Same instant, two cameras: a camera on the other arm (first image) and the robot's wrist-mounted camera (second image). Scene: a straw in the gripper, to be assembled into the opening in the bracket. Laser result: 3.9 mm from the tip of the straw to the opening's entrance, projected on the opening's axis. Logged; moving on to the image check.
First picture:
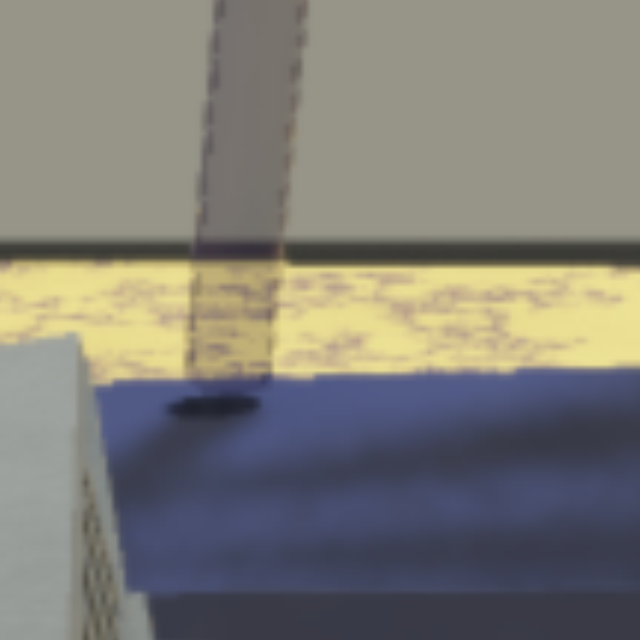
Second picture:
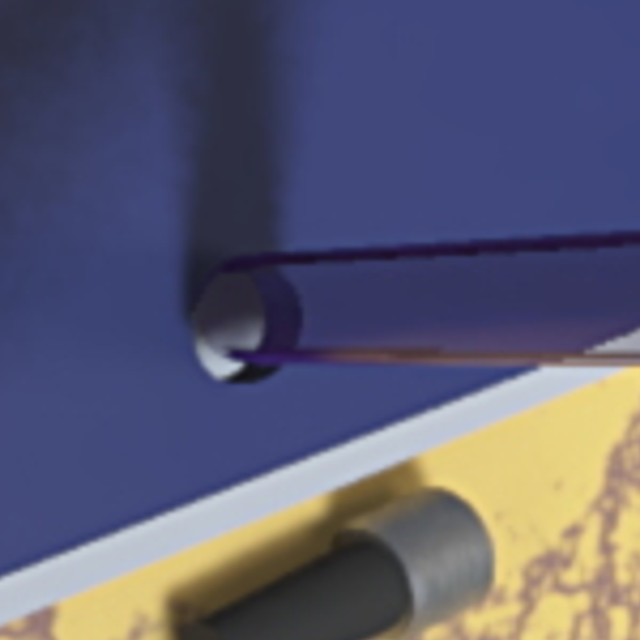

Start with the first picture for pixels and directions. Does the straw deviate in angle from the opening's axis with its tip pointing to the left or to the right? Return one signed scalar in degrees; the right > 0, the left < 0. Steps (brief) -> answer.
Tip at (226, 378)
30 mm back along its center line: (249, 135)
If it were straight, that would be at (210, 129)
The difference has a component of 37.3 px to the right
At about 8.64 px/mm, that's 37.3 / 8.64 = 4.3 mm
Its back end leans asin(4.3 / 30) = 8° that way, so its tip points to the left
=> -8
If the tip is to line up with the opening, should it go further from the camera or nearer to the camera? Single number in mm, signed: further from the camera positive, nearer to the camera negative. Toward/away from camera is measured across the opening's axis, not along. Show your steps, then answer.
The first picture: tip at (226, 378), opening at (213, 405)
The second picture: tip at (251, 308), opening at (249, 323)
Let g be the gap along the axis, d the offset away from the first picture's camera, and s the offset to the right in the first picture
s ≈ 1.9 mm
In the first picture it looks 3.2 mm out along the axis: 0.97 g + 0.24 d = 3.2
In the second picture it looks -1.4 mm across the axis (down is positive): 0.88 d + 0.48 s = -1.4
Solving: g = 3.9 mm, d = -2.6 mm
=> 2.6
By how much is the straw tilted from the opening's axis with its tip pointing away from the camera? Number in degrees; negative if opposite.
8
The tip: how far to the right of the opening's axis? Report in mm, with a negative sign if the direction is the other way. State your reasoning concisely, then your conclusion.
Tip at (226, 378), opening at (213, 405)
Gap along the axis ≈ 3.9 mm
Pushed straight in, it lands at (228, 410)
Its miss has a component of 15.6 px to the right
Scale that way ≈ 8.3 px/mm
Offset = 15.6 / 8.3 = 1.9 mm
=> 1.9
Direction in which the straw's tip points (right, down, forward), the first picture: [-0.06, 0.94, 0.35]
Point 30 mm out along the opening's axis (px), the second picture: (469, 340)
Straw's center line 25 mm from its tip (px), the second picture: (391, 304)
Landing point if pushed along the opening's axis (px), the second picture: (224, 306)
